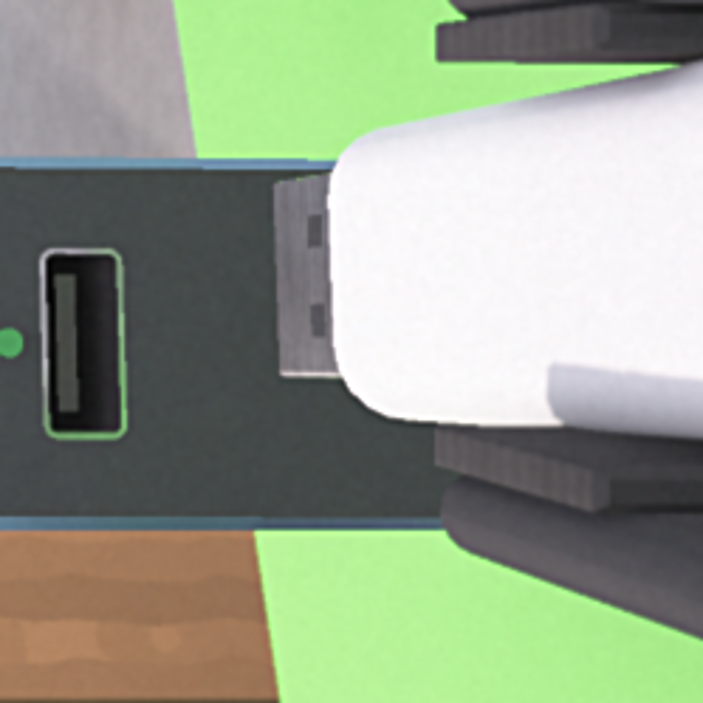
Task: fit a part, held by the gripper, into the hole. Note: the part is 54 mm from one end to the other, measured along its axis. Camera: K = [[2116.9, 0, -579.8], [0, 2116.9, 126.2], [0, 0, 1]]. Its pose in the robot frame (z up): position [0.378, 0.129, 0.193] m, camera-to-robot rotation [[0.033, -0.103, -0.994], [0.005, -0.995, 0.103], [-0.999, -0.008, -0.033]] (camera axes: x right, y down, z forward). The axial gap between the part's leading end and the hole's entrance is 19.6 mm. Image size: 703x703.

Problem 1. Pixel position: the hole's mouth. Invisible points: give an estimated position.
[82, 343]

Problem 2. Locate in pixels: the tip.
[310, 278]

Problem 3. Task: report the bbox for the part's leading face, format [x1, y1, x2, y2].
[271, 182, 350, 376]

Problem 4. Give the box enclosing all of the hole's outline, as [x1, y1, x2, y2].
[44, 253, 121, 433]

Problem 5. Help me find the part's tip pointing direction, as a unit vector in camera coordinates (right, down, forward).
[-0.03, 0.10, 0.99]

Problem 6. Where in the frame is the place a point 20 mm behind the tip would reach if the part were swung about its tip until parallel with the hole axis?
[482, 266]

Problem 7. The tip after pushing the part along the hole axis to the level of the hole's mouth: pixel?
[186, 287]

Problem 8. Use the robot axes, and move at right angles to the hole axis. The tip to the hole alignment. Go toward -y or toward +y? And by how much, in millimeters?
4 mm -y

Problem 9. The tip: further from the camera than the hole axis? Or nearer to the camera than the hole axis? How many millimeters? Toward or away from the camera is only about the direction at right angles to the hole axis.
8 mm further

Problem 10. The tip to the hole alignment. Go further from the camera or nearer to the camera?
Nearer

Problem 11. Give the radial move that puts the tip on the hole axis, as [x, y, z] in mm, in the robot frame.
[0.0, -4.0, 7.5]

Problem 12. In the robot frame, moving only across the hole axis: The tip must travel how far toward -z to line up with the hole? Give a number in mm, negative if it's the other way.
-8

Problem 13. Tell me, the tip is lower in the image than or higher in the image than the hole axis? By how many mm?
4 mm higher

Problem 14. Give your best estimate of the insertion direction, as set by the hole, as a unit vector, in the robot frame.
[-1.00, 0.00, 0.00]

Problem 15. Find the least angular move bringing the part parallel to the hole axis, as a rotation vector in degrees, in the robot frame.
[0, 0, 0]
